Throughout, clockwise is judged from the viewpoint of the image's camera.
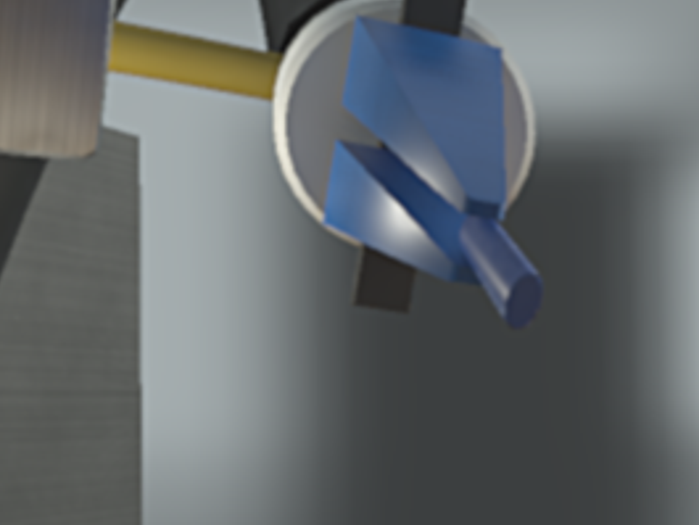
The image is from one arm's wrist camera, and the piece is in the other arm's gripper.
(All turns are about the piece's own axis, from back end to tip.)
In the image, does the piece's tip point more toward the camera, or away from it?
toward
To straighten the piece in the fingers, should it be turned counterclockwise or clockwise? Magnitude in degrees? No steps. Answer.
counterclockwise, 7°
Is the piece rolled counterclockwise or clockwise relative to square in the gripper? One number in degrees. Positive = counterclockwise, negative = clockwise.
-7
